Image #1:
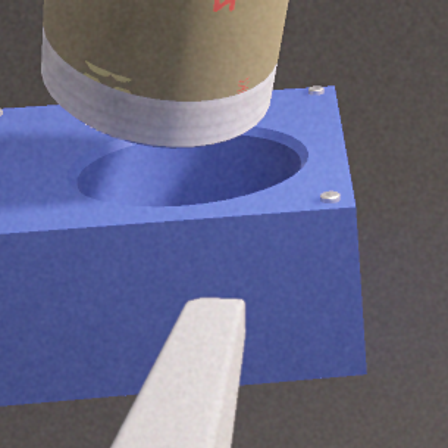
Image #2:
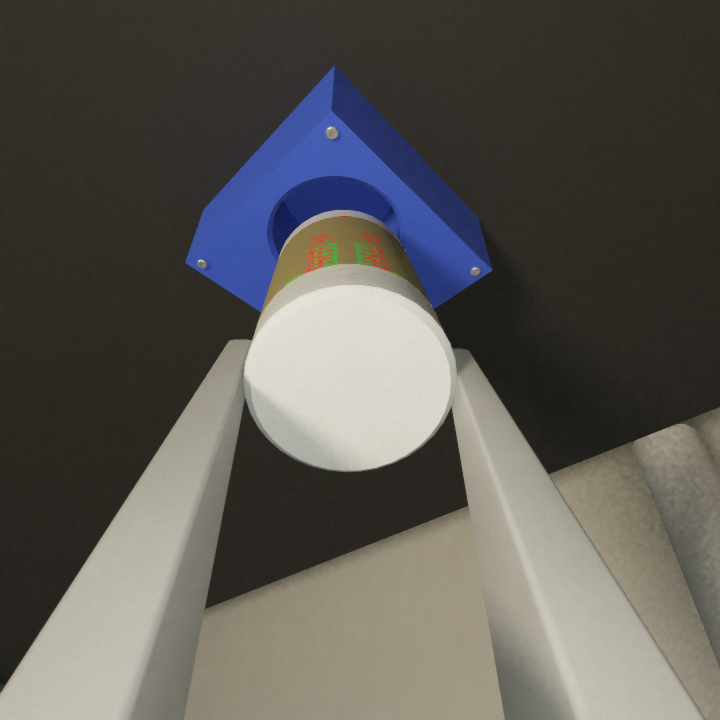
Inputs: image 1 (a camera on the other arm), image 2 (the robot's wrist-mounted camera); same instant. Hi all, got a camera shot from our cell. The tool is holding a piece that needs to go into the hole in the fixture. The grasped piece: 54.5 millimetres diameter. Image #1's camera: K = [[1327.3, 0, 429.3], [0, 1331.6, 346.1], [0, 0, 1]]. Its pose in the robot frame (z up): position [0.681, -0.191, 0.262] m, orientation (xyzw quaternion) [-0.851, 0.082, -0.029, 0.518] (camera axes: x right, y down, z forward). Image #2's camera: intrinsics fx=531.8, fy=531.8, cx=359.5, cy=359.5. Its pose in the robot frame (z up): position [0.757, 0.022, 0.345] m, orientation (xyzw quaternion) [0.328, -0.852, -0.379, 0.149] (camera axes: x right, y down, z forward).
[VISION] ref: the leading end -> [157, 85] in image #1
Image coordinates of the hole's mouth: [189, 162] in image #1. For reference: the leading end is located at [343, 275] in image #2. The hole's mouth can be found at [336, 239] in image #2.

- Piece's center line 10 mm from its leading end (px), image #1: [161, 49]
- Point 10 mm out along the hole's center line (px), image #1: [184, 123]
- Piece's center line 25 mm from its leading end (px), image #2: [344, 296]
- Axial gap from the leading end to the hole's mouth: 20 mm
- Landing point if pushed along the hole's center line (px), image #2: [344, 247]
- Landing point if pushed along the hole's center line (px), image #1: [168, 163]
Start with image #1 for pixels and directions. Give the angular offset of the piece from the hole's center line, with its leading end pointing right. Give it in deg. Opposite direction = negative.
-12
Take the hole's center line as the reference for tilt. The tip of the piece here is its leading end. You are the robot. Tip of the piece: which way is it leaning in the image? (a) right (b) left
b
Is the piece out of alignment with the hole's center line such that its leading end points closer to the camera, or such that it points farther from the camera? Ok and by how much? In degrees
19° farther
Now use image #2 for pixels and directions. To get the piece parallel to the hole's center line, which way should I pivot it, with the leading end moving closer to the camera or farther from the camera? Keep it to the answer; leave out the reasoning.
Closer
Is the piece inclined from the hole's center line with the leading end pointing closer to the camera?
No
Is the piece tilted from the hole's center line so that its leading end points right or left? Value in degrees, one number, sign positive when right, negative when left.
-1
